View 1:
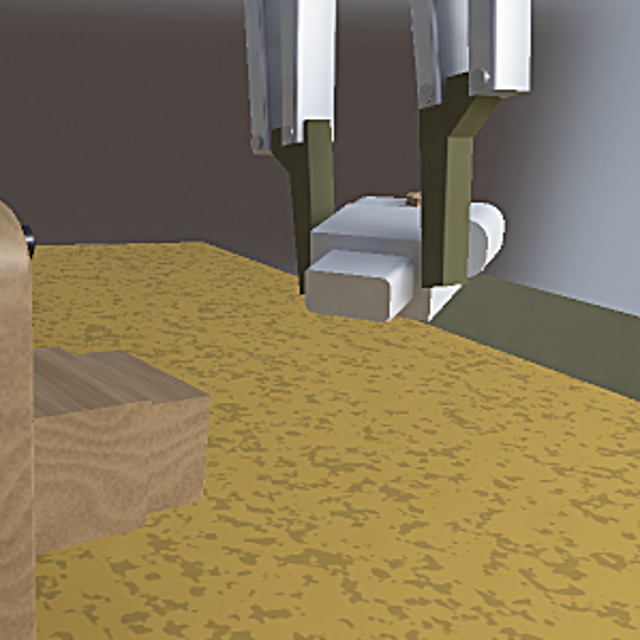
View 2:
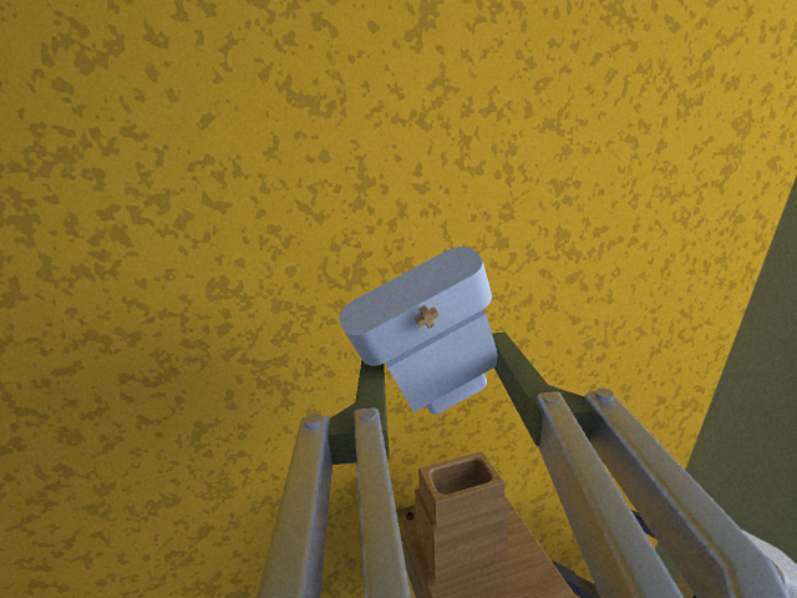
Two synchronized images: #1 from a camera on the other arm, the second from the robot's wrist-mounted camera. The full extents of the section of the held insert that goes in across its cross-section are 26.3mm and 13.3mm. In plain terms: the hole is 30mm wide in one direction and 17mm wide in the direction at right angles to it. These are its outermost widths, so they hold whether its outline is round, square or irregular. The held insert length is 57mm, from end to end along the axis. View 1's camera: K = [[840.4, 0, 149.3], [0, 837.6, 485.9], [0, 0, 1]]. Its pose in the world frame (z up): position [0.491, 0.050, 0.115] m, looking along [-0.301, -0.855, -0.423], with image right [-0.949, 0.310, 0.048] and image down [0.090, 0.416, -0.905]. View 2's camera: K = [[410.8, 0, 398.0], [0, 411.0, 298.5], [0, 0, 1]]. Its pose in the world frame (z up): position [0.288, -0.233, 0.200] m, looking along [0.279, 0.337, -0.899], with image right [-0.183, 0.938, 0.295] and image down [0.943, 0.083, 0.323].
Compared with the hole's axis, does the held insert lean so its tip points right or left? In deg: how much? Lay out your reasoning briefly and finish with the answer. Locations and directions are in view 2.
Tip at [454, 390]
50 mm back along its center line: [416, 304]
If it were straight, that would be at [453, 273]
The difference has a component of 34.5 px left
At about 2.87 px/mm, that's 34.5 / 2.87 = 12.0 mm
Its rear end leans asin(12.0 / 50) = 14° that way, so its tip points right
=> 14° right

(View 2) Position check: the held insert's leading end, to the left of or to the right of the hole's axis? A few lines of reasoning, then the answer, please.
Tip at [454, 390], hole at [460, 474]
Gap along the axis ≈ 68.0 mm
Pushed straight in, it lands at [454, 514]
Its miss has a component of 5.8 px left
Scale that way ≈ 2.05 px/mm
Offset = 5.8 / 2.05 = 2.8 mm
=> Left

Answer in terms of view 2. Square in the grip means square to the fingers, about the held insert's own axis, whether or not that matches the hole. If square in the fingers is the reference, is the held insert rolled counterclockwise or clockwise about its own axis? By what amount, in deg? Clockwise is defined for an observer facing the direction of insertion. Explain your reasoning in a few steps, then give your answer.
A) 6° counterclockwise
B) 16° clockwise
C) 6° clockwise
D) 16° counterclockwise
Across its tip, its midline runs from [427, 405] to [480, 375]
Square in the fingers, that would run from [425, 398] to [483, 381]
So it's rolled about 16° counterclockwise
=> D

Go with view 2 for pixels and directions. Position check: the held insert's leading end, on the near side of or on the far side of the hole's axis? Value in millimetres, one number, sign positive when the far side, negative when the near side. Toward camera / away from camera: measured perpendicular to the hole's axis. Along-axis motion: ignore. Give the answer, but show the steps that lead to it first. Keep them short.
View 2: tip at [454, 390], hole at [460, 474]
View 1: tip at [346, 296], hole at [160, 421]
Let g be the gap along the axis, d the offset away from view 2's camera, and s the offset to the right in view 2
s ≈ -2.8 mm
In view 2 it looks 31.7 mm out along the axis: 0.72 g + 0.69 d + 0.01 s = 31.7
In view 1 it looks -25.0 mm across the axis (down is positive): 1.0 d - 0.01 s = -25.0
Solving: g = 68.1 mm, d = -25.0 mm
=> -25.0

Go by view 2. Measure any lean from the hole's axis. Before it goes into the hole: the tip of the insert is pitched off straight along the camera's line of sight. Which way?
Away from the lens

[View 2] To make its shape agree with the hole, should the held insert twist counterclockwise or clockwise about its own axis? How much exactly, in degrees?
0°
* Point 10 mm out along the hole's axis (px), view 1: [195, 415]
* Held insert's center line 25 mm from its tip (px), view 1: [382, 263]
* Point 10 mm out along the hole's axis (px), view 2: [460, 459]
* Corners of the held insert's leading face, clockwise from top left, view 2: [421, 394], [473, 365], [488, 385], [433, 416]
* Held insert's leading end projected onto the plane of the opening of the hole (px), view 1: [135, 317]

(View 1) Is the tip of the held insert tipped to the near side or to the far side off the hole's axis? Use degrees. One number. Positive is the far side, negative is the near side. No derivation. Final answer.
-17

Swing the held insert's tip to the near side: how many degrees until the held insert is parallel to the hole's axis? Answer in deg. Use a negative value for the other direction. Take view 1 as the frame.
-17

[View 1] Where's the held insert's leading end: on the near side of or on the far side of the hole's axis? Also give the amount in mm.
4.9 mm to the far side

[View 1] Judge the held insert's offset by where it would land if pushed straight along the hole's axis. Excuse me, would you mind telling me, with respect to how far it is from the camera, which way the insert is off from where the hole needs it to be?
Too far from the camera
